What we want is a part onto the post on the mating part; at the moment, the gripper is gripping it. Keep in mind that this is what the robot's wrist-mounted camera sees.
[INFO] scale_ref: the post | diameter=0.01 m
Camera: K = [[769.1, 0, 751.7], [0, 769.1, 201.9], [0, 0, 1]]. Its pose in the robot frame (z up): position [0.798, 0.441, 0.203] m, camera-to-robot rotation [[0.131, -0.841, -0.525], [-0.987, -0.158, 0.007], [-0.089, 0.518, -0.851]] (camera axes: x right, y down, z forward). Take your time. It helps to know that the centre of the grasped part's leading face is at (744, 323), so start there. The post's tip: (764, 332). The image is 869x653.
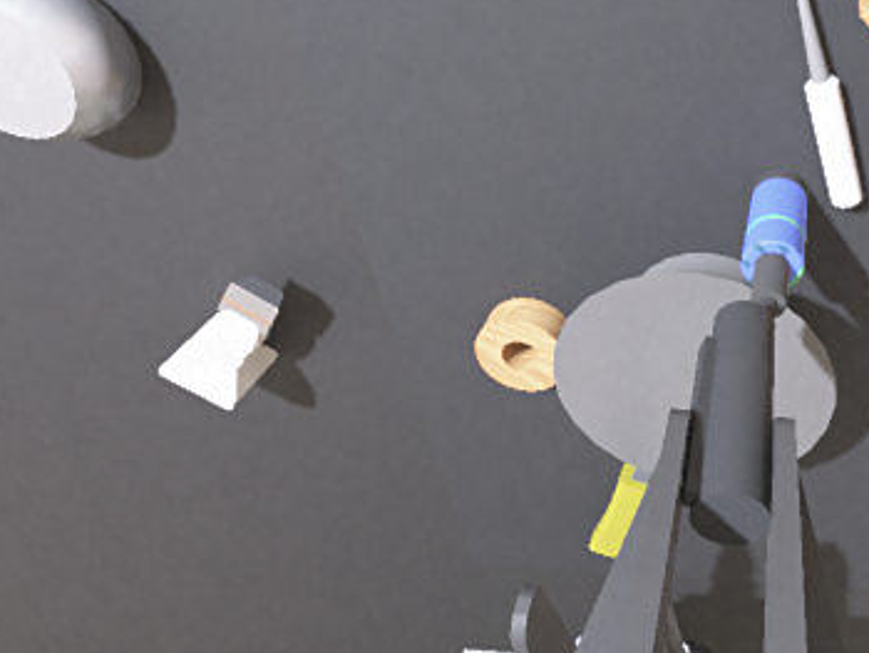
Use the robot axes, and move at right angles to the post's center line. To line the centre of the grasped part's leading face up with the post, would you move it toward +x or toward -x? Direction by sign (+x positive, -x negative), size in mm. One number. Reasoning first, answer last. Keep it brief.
Move to the right ≈ 5.0 mm, along [0.03, -1.00, 0.00]
Move further from the camera ≈ 3.4 mm, along [-1.00, -0.03, 0.00]
x: 5.0 × 0.03 + 3.4 × -1.0 = -3.2 mm
Answer: -3.2
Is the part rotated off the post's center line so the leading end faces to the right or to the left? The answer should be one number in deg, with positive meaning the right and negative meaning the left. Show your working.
Leading end at (744, 323)
50 mm back along its center line: (730, 511)
If it were straight, that would be at (716, 510)
The difference has a component of 14.0 px to the right
At about 5.72 px/mm, that's 14.0 / 5.72 = 2.4 mm
Its rear end leans asin(2.4 / 50) = 3° that way, so its leading end points to the left
Answer: -3
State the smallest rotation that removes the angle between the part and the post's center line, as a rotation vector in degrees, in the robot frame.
[-3, 0, 0]
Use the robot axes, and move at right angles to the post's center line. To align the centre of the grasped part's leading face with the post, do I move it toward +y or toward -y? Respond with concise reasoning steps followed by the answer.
Move to the right ≈ 5.0 mm, along [0.03, -1.00, 0.00]
Move further from the camera ≈ 3.4 mm, along [-1.00, -0.03, 0.00]
y: 5.0 × -1.0 + 3.4 × -0.03 = -5.1 mm
Answer: -y
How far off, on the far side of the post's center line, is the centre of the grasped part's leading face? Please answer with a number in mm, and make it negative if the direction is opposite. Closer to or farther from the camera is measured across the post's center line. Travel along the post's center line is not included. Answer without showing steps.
-3.4
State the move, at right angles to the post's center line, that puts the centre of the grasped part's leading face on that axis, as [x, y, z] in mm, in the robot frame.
[-3.2, -5.1, 0.0]
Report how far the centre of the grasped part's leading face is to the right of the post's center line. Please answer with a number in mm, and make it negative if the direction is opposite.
-5.0
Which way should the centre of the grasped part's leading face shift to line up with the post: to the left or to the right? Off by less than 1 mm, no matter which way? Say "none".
right
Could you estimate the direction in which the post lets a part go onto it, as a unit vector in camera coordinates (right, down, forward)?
[0.09, -0.52, 0.85]
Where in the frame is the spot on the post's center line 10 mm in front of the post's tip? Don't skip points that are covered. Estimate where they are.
(761, 362)
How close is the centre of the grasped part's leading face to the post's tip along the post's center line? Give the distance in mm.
1.7 mm
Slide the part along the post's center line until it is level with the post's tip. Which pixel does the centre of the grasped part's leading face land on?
(745, 318)
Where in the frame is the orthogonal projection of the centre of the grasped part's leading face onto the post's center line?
(764, 337)
